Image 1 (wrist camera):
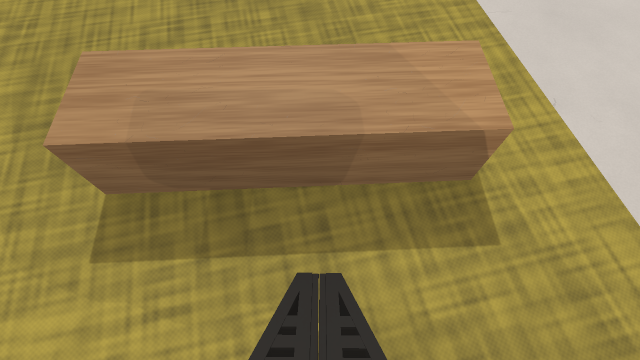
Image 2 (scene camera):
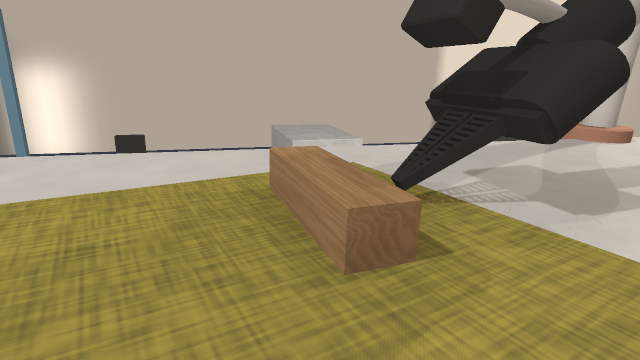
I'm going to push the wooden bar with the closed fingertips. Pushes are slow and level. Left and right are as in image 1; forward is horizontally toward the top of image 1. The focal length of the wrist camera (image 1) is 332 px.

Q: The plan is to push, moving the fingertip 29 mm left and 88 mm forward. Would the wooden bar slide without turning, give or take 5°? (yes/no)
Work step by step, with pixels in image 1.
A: The push goes from (319, 284) to (246, 59).
In image 1, it goes mostly up.
The center of mass is at (287, 119).
The push's line passes left of the center of mass.
Pushing up, left of the center of mass, turns it clockwise.
Answer: no
